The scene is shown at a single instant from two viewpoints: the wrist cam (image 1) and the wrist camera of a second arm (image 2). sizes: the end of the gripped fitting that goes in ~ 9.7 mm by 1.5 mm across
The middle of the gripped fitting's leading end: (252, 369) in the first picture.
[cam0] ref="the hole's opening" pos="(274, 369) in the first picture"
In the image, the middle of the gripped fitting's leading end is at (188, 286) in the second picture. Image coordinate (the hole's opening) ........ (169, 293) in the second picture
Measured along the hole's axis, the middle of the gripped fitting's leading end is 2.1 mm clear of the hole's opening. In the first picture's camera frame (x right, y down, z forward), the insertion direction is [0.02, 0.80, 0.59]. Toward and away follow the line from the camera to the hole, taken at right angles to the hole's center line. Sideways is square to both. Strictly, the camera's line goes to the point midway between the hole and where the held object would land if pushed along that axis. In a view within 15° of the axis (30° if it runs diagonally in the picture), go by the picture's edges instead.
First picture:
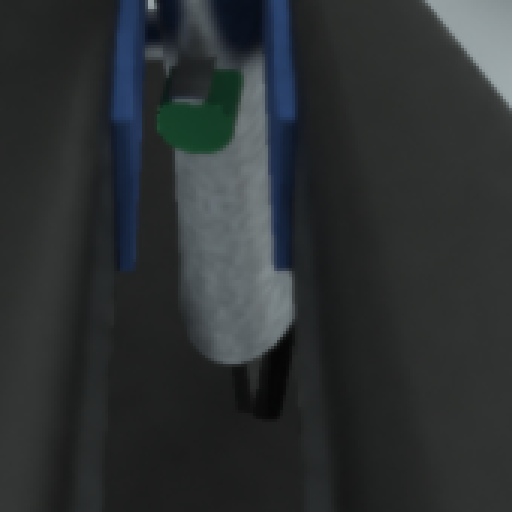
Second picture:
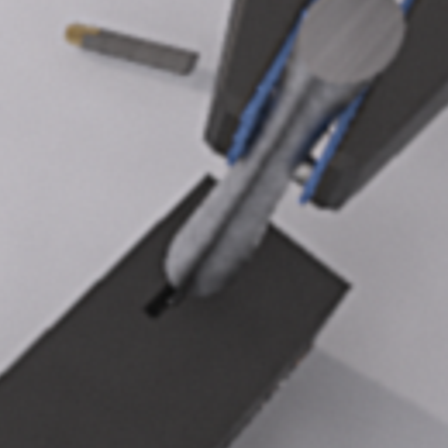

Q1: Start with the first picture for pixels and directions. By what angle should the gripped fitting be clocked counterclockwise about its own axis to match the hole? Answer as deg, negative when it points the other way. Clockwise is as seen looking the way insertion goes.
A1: -2
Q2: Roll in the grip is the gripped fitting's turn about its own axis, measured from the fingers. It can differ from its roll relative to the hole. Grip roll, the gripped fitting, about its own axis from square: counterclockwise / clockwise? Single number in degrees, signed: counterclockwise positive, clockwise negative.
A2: -9
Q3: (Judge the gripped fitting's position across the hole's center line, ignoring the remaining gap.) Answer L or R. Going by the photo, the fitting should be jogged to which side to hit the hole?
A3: R
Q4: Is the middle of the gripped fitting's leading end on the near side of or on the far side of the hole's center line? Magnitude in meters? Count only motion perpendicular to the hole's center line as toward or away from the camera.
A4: 0.002 m to the near side
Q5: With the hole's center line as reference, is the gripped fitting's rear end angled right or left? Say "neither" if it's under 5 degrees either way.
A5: neither
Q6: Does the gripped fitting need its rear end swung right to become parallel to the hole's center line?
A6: yes
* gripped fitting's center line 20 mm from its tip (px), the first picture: (234, 218)
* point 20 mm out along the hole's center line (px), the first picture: (274, 222)
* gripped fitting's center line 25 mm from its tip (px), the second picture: (240, 206)
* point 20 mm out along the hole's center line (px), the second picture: (200, 226)
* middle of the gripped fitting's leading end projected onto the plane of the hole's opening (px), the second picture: (185, 292)
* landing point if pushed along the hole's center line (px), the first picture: (252, 383)
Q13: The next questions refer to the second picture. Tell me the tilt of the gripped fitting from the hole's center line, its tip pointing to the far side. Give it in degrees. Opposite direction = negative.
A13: 1
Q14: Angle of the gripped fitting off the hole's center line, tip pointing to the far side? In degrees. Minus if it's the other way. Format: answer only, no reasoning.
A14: 1
